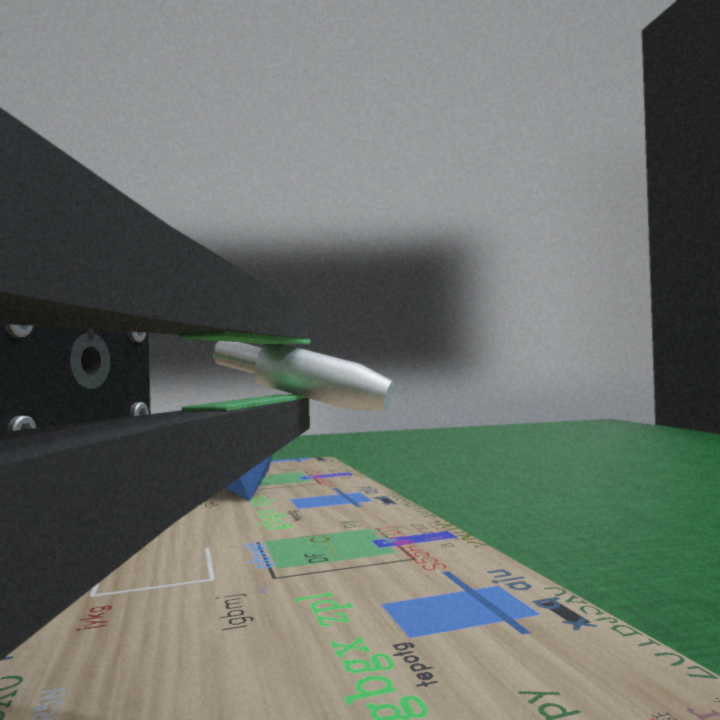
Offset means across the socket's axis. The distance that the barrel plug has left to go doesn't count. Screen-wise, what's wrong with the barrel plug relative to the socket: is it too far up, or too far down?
It's too far up on the screen.
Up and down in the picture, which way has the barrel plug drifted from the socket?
Up
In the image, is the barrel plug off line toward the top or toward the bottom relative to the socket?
Toward the top
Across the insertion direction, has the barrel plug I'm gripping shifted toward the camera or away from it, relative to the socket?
It has shifted away from the camera.
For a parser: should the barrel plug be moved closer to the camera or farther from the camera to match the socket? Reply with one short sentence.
It should be moved closer to the camera.
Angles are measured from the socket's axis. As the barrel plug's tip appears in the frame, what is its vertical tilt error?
Tip tilted up
